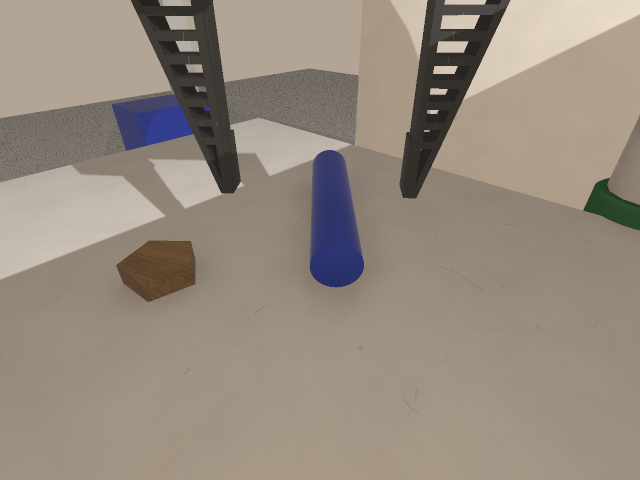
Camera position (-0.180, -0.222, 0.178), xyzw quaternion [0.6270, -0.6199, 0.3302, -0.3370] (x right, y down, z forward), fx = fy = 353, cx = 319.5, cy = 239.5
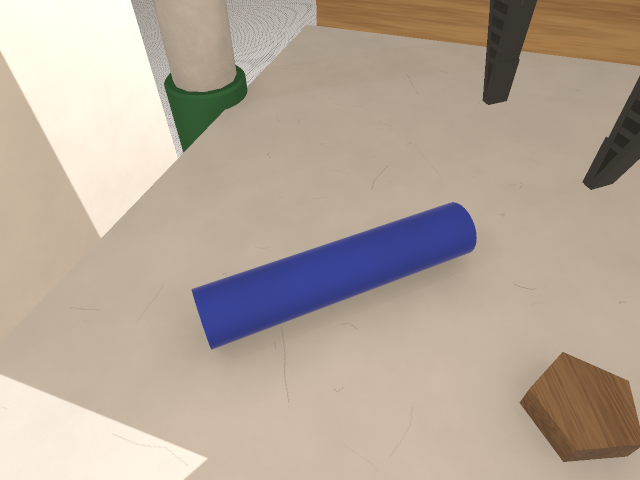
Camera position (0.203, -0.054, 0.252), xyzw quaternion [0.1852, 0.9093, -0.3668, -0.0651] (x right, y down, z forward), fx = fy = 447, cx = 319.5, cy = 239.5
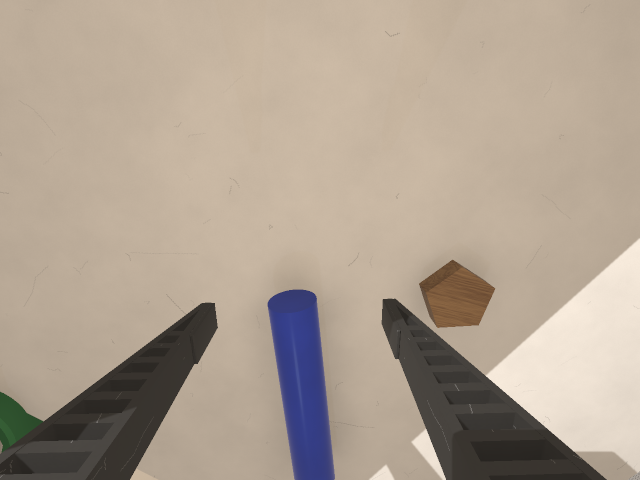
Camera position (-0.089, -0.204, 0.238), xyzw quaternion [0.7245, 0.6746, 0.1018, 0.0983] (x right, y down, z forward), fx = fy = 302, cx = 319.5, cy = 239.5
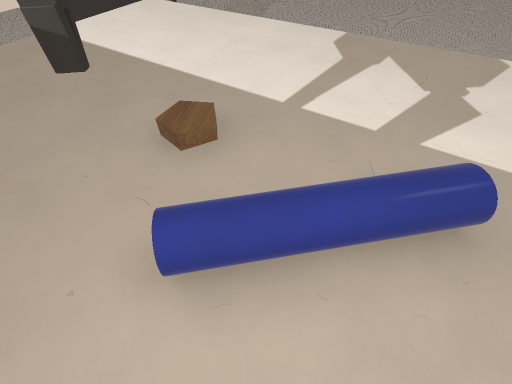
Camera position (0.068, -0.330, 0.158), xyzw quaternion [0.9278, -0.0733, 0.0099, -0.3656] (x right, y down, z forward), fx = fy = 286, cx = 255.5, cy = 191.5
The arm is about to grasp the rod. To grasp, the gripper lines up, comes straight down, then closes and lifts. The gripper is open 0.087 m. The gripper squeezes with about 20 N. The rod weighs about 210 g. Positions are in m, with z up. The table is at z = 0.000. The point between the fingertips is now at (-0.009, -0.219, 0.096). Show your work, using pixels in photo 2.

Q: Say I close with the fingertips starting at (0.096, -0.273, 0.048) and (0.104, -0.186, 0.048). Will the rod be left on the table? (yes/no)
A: Open fingertips: (345, 190) and (395, 282)
Their height above the table: 0.048 m
Way in: clear.
Between the pads: nothing. They close 0.009 m short of it.
Answer: yes
